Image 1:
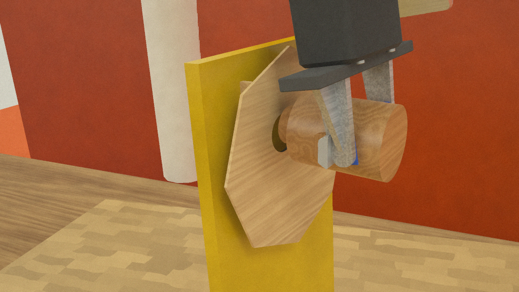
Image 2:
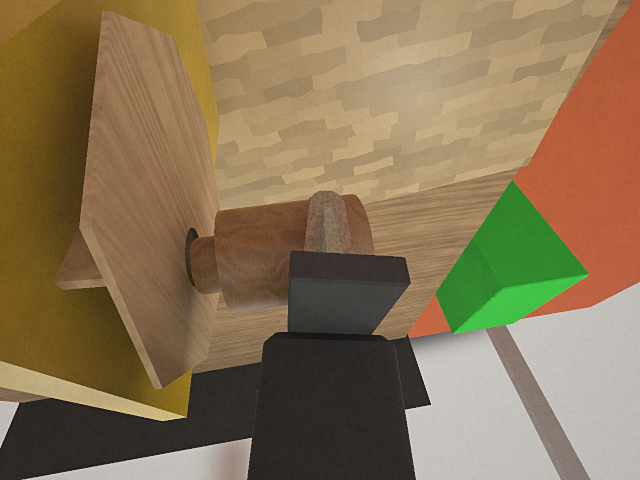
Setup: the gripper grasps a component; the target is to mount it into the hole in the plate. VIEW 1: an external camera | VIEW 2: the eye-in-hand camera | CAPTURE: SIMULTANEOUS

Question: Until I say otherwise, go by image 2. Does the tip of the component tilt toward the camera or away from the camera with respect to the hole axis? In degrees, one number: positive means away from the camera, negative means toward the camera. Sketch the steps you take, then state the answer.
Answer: If it were straight, the component would be seen about 76° from end-on
It's seen about 74° from end-on
Its rear end leans 76 - 74 = 2° toward the camera, so its tip points away from the camera
Final answer: 2
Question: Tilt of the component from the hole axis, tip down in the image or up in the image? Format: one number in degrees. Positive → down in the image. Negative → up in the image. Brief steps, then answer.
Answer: Tip at (199, 266)
50 mm back along its center line: (330, 246)
If it were straight, that would be at (331, 256)
The difference has a component of 10.5 px up in the image
At about 2.51 px/mm, that's 10.5 / 2.51 = 4.2 mm
Its rear end leans asin(4.2 / 50) = 5° that way, so its tip points down in the image
Final answer: 5
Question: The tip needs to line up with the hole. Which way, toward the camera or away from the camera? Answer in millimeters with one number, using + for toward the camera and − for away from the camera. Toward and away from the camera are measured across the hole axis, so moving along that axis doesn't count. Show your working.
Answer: Image 2: tip at (199, 266), hole at (194, 256)
Image 1: tip at (287, 124), hole at (283, 132)
Let g be the gap along the axis, d the offset away from image 2's camera, and s the offset downward in image 2
s ≈ 3.7 mm
In image 2 it looks 1.5 mm out along the axis: 0.97 g + 0.26 d = 1.5
In image 1 it looks -5.0 mm across the axis (down is positive): 0.82 d - 0.58 s = -5.0
Solving: g = 2.5 mm, d = -3.5 mm
Final answer: -3.5
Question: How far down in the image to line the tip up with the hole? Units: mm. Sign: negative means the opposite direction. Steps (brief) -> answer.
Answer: Tip at (199, 266), hole at (194, 256)
Gap along the axis ≈ 2.5 mm
Pushed straight in, it lands at (192, 267)
Its miss has a component of 9.9 px down in the image
Scale that way ≈ 2.67 px/mm
Offset = 9.9 / 2.67 = 3.7 mm
Final answer: -3.7
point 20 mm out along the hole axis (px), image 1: (314, 137)
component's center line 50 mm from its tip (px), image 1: (373, 140)
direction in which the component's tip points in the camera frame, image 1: [-0.84, -0.18, 0.52]
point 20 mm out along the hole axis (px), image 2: (248, 253)
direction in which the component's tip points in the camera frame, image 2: [-0.98, 0.15, -0.15]
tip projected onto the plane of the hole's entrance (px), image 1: (283, 123)
